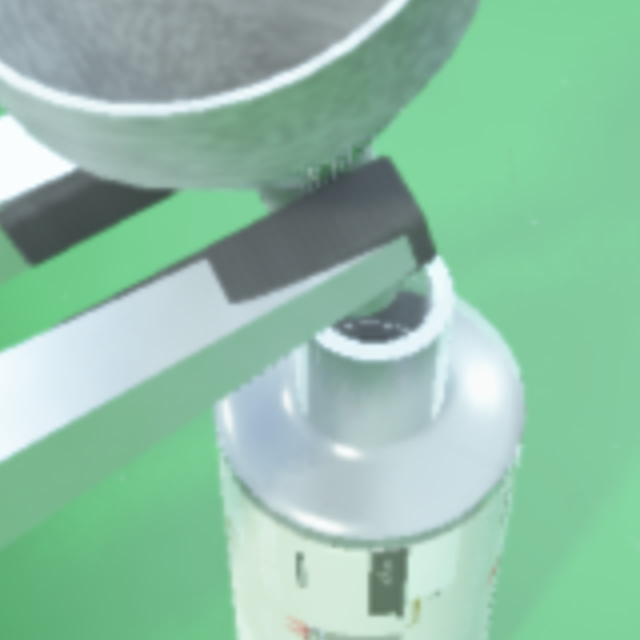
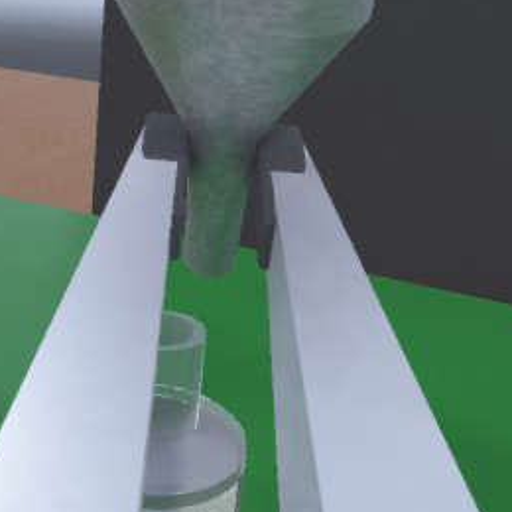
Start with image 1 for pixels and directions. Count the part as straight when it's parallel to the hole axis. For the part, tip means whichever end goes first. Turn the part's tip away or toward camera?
toward
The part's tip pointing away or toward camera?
away
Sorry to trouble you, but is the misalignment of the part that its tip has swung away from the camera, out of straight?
Yes
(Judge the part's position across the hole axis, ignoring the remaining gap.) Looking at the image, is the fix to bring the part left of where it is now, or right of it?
The fix is to bring it right.
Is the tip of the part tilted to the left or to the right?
The tip is tilted to the right.
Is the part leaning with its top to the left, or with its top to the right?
Top to the left
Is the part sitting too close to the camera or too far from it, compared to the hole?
Too close
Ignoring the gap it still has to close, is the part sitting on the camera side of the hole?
Yes
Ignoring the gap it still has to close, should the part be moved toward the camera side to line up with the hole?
No
